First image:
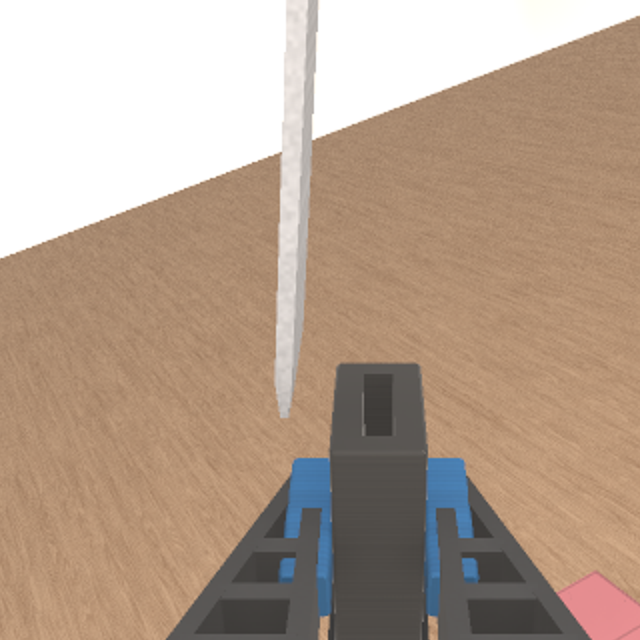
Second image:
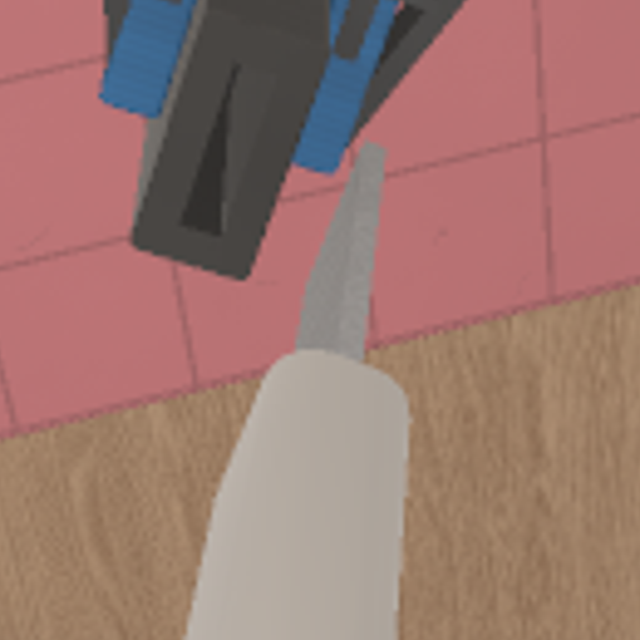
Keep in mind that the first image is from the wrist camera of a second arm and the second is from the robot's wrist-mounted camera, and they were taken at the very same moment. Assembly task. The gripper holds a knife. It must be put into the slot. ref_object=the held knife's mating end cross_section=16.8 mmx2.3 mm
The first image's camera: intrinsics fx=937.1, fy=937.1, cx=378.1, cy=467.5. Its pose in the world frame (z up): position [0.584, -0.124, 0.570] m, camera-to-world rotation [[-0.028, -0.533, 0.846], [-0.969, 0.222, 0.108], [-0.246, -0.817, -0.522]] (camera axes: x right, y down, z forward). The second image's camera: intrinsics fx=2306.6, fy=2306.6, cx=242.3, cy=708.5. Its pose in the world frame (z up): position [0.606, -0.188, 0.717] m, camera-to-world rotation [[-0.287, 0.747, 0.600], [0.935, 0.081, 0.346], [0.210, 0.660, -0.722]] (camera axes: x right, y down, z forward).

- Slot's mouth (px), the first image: (378, 403)
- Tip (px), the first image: (287, 400)
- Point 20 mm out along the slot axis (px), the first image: (378, 273)
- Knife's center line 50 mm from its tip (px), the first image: (302, 36)
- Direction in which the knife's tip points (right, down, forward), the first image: [-0.09, 0.80, 0.59]
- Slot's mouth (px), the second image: (227, 152)
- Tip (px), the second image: (349, 191)
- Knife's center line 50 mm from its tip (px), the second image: (320, 392)
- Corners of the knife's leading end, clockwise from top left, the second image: (360, 149), (370, 153), (338, 232), (328, 228)
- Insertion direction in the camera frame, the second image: [0.03, -0.62, 0.78]
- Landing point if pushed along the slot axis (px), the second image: (349, 189)
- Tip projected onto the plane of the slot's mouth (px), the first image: (288, 403)

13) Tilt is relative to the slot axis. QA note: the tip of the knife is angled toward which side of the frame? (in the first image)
Left

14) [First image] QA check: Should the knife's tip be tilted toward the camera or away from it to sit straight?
The tip should be tilted 5° toward the camera.

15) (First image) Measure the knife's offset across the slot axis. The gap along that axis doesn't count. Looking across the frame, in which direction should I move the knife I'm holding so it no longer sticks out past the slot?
To the right.

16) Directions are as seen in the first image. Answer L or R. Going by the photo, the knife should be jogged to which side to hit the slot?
R

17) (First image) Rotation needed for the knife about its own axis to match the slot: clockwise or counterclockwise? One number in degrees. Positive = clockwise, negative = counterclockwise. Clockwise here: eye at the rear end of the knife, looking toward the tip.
-1

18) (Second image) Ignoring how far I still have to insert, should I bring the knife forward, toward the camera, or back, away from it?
I should bring it forward.

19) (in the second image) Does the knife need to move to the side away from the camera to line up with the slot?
No
